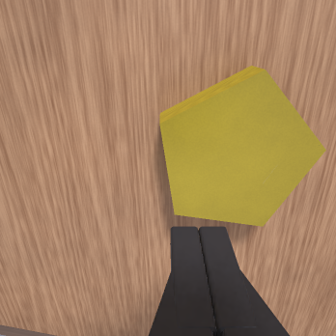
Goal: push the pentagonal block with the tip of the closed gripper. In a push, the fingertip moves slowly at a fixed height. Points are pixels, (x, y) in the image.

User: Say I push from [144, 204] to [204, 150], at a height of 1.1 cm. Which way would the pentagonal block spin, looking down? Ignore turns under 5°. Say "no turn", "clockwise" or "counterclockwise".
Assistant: clockwise
